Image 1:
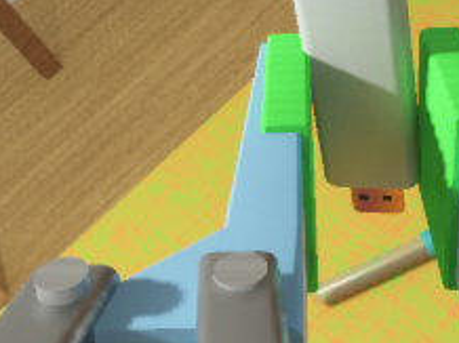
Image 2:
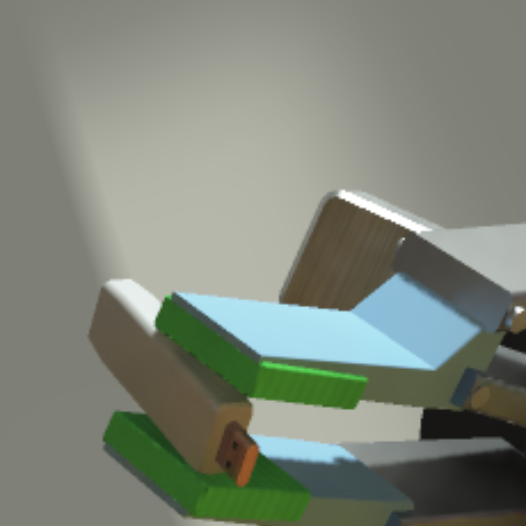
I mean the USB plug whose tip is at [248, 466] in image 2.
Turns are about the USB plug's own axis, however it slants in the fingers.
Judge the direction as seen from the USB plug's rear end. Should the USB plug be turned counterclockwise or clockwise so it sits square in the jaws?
counterclockwise
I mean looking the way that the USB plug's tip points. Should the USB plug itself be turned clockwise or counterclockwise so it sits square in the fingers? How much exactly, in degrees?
counterclockwise, 15°
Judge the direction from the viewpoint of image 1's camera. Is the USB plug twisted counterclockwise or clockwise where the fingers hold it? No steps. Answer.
clockwise
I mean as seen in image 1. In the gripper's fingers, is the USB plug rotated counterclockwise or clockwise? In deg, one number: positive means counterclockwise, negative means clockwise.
-15
